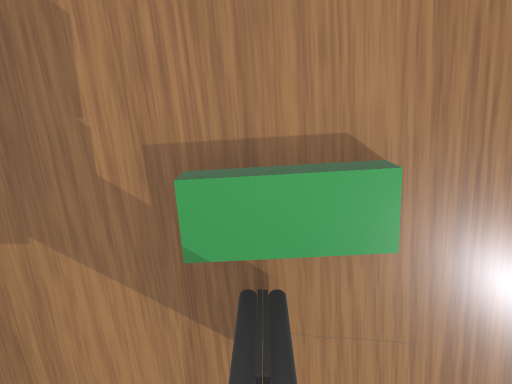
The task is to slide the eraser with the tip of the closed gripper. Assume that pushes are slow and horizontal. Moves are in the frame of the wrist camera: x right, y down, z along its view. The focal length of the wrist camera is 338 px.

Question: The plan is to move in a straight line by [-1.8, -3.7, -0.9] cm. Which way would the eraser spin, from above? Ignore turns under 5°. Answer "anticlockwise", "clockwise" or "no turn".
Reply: clockwise
